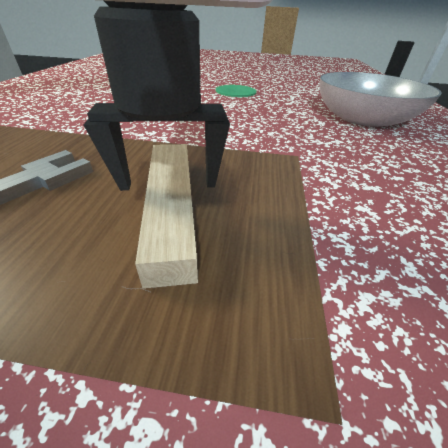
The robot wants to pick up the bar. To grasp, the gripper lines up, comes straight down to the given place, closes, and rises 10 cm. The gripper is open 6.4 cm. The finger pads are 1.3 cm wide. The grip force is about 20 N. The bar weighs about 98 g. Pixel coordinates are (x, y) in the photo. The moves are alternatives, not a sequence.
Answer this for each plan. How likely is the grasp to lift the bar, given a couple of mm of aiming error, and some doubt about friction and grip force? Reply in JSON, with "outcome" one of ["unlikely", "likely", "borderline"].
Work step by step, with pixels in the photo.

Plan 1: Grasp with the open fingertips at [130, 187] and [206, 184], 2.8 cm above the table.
Way in: clear.
Between the pads: nothing. They close 0.3 cm short of it.
Answer: {"outcome": "unlikely"}

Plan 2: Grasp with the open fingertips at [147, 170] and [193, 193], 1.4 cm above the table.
Way in: a finger hits the bar at [190, 184].
Answer: {"outcome": "unlikely"}

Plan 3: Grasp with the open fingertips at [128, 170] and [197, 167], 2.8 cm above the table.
Way in: clear.
Between the pads: nothing. They close 0.3 cm short of it.
Answer: {"outcome": "unlikely"}
